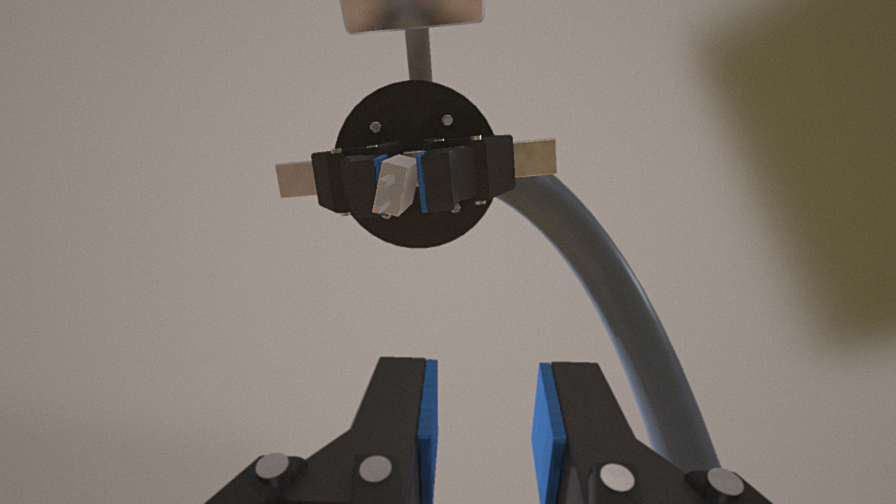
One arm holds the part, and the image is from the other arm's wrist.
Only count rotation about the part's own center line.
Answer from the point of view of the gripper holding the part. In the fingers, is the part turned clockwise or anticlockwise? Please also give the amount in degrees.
19 deg anticlockwise
